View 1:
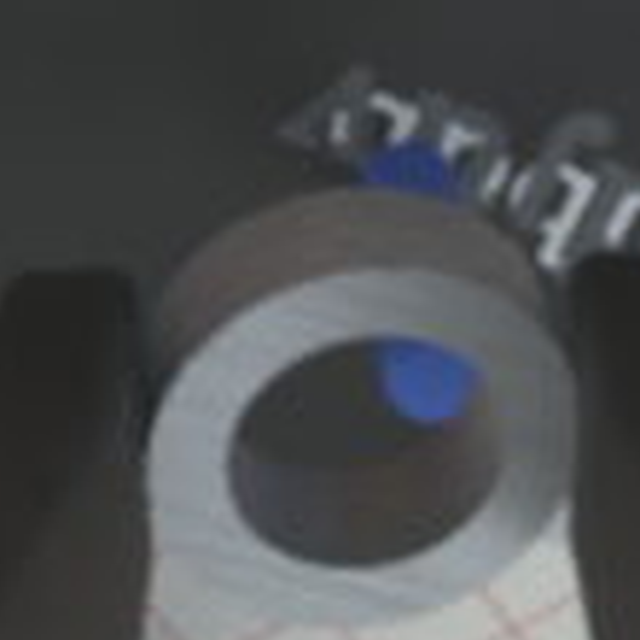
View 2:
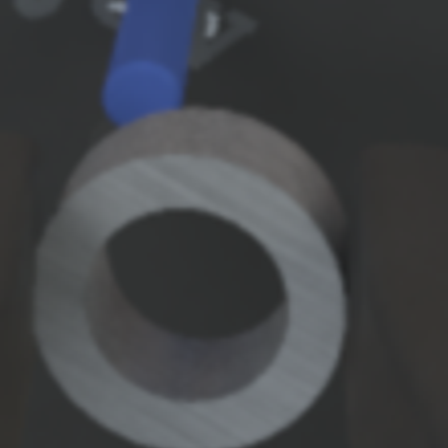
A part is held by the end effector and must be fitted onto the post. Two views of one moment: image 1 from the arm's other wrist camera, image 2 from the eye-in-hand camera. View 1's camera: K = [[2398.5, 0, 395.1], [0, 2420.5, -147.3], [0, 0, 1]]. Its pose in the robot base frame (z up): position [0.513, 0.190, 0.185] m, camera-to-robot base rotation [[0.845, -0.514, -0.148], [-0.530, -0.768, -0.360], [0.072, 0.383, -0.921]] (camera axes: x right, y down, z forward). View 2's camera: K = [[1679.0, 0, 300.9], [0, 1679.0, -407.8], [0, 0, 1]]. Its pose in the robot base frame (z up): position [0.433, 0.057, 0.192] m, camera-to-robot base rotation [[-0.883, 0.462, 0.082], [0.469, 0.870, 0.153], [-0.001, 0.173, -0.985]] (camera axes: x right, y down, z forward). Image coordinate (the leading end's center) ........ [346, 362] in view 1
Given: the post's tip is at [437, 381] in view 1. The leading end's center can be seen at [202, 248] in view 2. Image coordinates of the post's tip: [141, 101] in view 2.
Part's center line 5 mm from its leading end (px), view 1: [359, 417]
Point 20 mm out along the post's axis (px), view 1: [469, 596]
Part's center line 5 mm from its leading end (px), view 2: [192, 282]
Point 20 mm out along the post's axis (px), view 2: [115, 230]
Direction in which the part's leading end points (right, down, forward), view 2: [0.09, -0.13, 0.99]
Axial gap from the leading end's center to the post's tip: 0.89 cm
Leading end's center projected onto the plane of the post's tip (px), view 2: [208, 190]
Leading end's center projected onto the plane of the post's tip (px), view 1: [338, 277]
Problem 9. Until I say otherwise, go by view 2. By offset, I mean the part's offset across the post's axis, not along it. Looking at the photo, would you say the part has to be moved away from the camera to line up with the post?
No
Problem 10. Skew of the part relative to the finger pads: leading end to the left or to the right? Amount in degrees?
7° right
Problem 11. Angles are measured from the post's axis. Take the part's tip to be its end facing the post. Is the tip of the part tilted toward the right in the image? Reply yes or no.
yes
